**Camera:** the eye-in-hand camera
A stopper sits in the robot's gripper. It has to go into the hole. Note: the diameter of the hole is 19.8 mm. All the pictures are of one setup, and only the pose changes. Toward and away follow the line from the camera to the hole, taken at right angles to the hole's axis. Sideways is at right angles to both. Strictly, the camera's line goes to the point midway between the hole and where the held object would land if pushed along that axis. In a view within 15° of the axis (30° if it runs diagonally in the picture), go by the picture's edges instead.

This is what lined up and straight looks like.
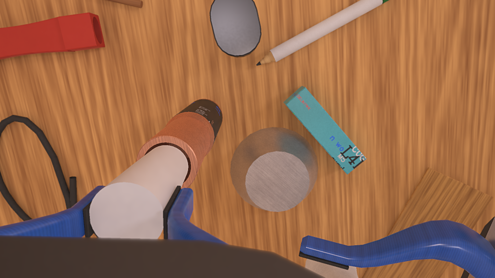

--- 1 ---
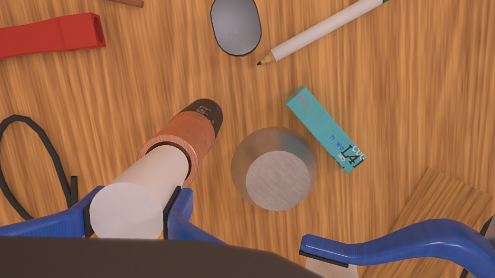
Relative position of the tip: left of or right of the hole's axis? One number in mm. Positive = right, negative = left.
0
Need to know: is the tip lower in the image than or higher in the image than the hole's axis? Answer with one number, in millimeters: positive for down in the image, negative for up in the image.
0
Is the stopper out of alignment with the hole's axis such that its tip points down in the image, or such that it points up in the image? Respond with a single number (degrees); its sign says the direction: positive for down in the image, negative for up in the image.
0
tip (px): (167, 166)
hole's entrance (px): (167, 164)
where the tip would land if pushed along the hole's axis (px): (167, 165)

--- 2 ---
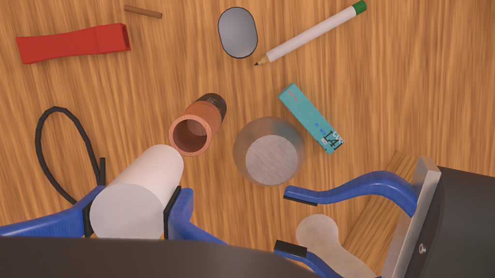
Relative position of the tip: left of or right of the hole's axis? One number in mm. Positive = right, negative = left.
-2
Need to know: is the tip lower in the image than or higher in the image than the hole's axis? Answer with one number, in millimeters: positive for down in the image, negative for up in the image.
0
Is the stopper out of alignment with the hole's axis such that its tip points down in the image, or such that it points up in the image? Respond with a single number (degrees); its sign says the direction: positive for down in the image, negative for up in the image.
-1
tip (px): (161, 165)
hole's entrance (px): (189, 136)
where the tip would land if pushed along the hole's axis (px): (186, 135)

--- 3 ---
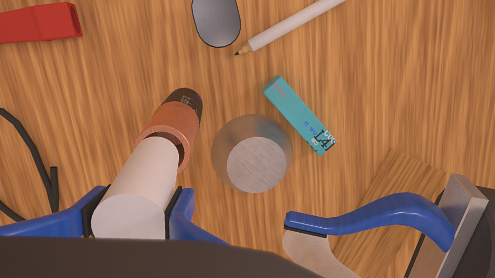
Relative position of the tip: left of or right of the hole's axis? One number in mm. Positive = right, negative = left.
-1
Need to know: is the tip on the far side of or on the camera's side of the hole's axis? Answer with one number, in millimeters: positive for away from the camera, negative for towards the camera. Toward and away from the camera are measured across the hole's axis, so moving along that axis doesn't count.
-2
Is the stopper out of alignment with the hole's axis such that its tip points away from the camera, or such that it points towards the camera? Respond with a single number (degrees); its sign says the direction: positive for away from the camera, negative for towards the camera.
-5
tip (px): (156, 156)
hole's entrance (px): (161, 153)
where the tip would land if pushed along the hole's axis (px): (161, 147)

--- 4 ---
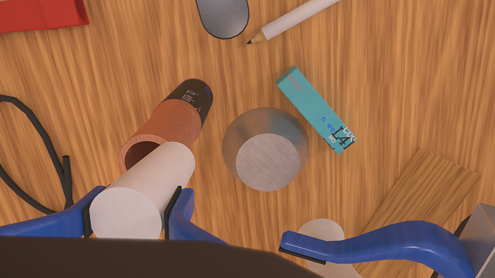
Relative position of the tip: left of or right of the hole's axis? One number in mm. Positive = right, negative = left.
8
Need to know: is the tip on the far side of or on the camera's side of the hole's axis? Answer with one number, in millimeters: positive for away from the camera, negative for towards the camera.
-7
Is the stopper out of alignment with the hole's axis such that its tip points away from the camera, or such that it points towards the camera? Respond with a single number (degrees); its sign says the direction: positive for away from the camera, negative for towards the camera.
0
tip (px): (173, 162)
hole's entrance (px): (148, 163)
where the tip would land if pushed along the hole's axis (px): (174, 161)

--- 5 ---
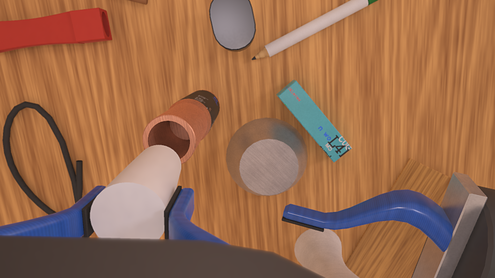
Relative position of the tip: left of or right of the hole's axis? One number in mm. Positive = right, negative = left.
1
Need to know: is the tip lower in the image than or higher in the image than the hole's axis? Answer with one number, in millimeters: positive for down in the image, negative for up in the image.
5
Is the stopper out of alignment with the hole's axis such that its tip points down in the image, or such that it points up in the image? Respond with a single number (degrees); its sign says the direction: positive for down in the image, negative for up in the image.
0
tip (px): (159, 165)
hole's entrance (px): (168, 141)
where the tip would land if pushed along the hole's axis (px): (171, 151)

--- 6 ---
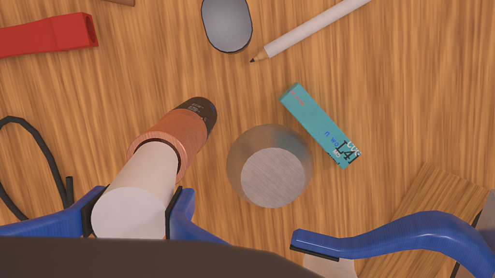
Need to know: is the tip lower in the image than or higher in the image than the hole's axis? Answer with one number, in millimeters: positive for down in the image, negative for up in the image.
0
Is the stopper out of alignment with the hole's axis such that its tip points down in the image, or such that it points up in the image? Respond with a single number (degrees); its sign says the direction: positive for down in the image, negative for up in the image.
-4
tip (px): (156, 162)
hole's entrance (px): (156, 161)
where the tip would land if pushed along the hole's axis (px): (156, 161)

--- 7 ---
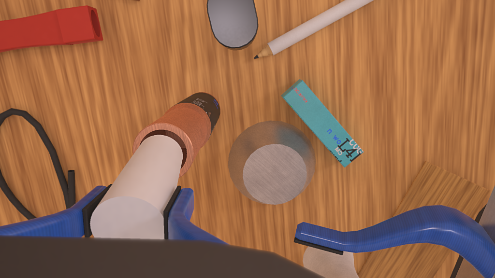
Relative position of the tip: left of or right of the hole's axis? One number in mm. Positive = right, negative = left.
0
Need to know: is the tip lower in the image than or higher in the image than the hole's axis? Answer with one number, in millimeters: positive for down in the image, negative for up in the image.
0
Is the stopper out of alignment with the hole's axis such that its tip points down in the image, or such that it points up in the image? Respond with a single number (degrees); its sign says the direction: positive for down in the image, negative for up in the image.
-10
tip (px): (160, 155)
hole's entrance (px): (162, 153)
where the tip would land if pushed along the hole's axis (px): (162, 153)
